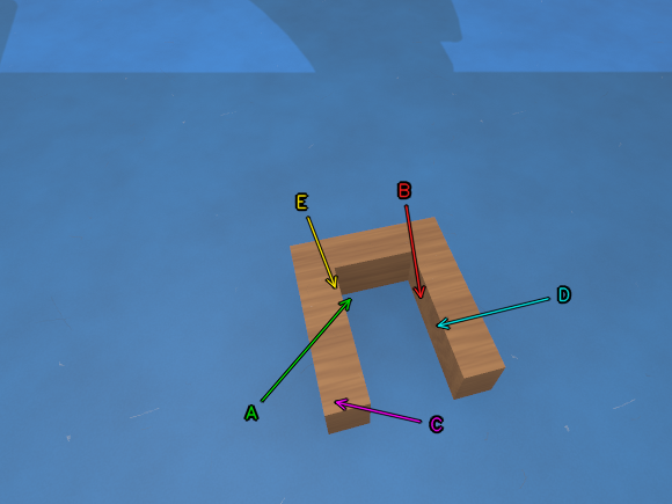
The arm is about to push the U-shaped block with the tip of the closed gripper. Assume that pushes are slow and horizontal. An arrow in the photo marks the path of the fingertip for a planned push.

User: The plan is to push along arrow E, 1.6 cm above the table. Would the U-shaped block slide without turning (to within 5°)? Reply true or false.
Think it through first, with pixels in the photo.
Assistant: The push goes from [308, 217] to [334, 287].
In the photo, it goes mostly down.
The center of mass is at [383, 304].
The push's line passes left of the center of mass.
Pushing down, left of the center of mass, turns it counterclockwise.
Answer: false
